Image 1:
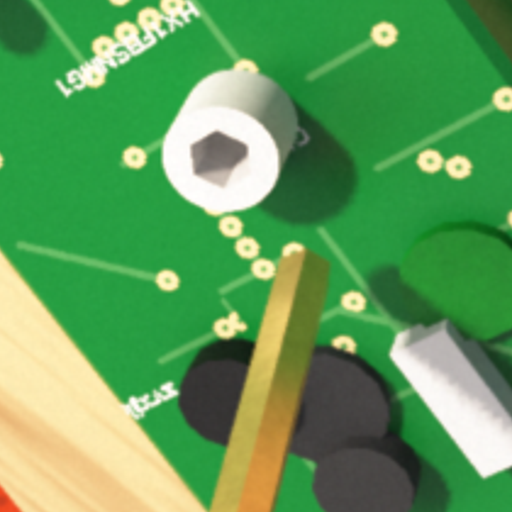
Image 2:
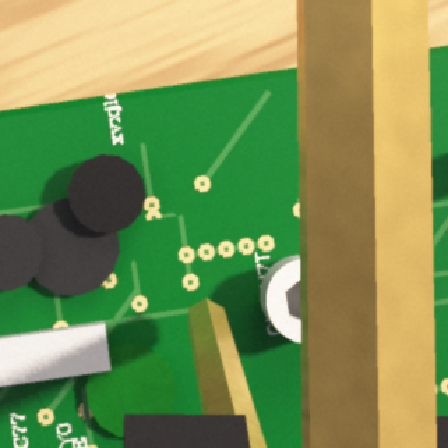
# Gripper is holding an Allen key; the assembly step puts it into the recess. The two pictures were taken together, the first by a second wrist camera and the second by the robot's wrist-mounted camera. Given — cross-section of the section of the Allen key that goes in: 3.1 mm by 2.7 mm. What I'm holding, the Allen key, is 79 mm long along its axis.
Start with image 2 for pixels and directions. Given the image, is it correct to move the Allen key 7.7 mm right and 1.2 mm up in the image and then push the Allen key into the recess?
No. Swing the Allen key's tail end 5.3 degrees up in the image, pivoting on its tip. Turn it 8.5 degrees counterclockwise, as seen from its tail end. Then make that move, and slide it straight in.
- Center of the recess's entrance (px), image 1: [220, 159]
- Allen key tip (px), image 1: [305, 270]
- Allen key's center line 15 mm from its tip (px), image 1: [267, 413]
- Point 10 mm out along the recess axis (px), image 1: [172, 249]
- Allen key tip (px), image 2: [206, 318]
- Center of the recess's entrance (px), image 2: [307, 301]
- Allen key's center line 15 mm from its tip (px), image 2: [216, 363]
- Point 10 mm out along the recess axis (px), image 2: [327, 314]
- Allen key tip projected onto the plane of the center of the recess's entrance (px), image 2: [205, 317]
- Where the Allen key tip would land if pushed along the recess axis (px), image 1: [306, 268]
